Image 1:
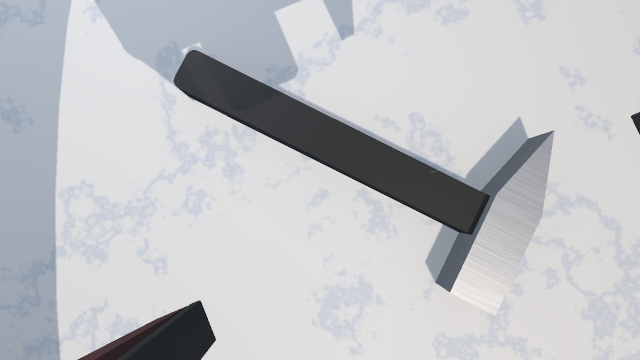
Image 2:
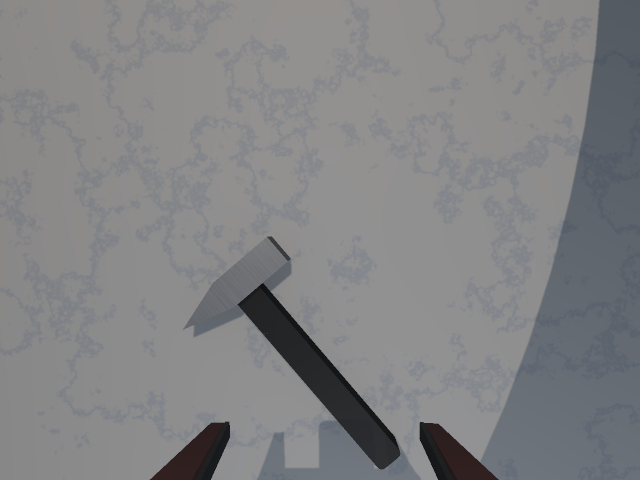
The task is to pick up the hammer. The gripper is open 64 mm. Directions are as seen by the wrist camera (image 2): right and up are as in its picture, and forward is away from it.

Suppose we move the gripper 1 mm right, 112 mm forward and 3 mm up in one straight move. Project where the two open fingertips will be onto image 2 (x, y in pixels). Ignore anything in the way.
(275, 332) and (372, 333)

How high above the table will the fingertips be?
23 mm

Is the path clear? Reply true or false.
true

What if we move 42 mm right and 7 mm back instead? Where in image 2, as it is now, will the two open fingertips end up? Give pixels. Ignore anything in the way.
(354, 441) and (556, 442)

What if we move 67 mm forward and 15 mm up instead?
(261, 333) and (382, 333)

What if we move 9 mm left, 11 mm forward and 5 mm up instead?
(212, 398) and (385, 399)

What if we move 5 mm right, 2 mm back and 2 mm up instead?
(243, 426) and (435, 426)

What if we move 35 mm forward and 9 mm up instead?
(250, 365) and (396, 365)

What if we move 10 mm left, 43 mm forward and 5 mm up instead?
(232, 369) and (371, 369)

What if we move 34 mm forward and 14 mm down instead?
(250, 418) and (396, 419)

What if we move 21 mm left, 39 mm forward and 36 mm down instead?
(205, 462) and (347, 463)
